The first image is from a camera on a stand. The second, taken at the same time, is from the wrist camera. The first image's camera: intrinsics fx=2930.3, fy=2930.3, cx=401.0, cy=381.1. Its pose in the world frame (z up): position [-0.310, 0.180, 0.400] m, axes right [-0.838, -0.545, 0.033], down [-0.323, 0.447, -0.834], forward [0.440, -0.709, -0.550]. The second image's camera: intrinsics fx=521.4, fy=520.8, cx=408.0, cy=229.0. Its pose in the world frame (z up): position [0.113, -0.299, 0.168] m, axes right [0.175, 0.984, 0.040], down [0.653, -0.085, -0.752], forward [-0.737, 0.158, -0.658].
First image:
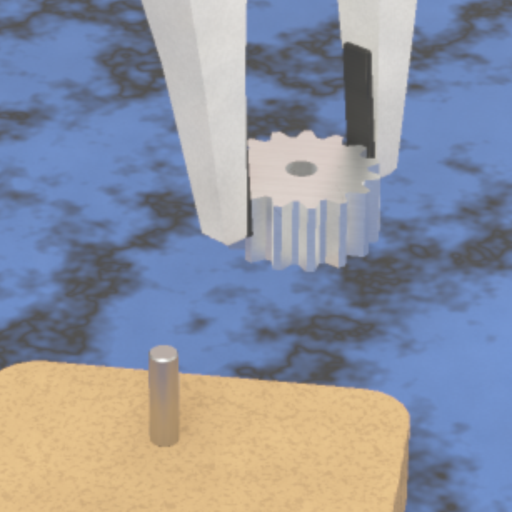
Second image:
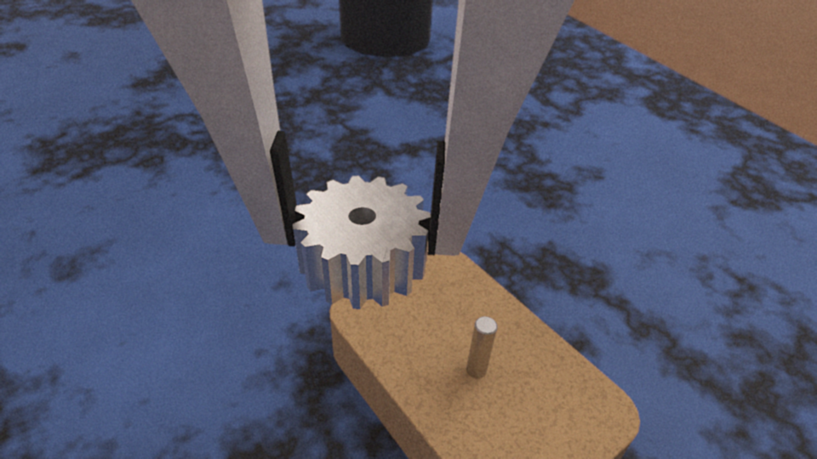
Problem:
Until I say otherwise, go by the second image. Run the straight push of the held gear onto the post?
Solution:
Not yet. Move the held gear 36.7 mm right and 2.8 mm closer to the camera. Then slide it straight on.
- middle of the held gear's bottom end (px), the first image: [300, 231]
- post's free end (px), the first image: [163, 352]
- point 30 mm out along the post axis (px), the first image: [161, 235]
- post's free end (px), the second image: [486, 324]
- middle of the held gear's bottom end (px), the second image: [363, 260]
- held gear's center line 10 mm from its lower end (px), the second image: [362, 233]
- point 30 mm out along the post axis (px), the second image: [502, 250]
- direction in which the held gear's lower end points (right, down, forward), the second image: [-0.04, 0.75, 0.66]
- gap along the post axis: 19.0 mm
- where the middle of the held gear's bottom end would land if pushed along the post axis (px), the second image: [364, 304]
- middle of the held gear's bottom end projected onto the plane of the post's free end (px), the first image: [299, 303]
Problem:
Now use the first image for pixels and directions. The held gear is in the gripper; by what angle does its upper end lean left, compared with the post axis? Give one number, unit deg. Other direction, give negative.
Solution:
0
